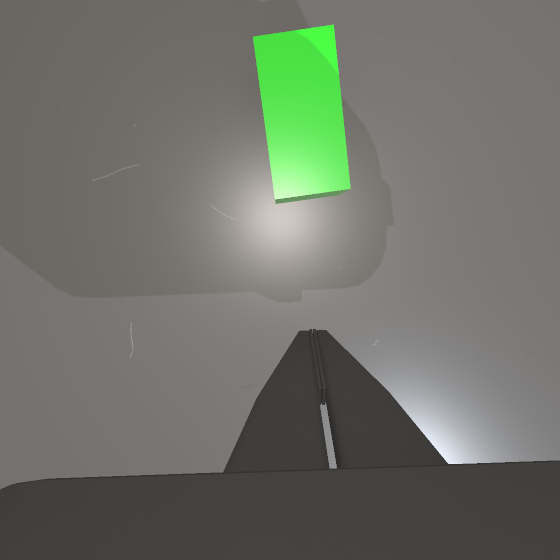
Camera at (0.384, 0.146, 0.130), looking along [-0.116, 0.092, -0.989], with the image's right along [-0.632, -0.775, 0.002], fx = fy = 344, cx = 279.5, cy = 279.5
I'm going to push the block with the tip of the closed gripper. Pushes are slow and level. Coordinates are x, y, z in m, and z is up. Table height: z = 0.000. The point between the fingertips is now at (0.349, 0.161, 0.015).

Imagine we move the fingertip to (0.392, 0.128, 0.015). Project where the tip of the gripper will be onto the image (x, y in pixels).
(310, 173)

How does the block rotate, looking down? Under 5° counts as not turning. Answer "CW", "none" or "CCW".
none

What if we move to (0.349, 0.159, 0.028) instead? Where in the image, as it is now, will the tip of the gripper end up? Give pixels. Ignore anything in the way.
(320, 346)

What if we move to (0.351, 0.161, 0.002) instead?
(305, 321)

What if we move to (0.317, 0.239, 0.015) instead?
(200, 524)

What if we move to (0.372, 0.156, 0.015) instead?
(279, 274)
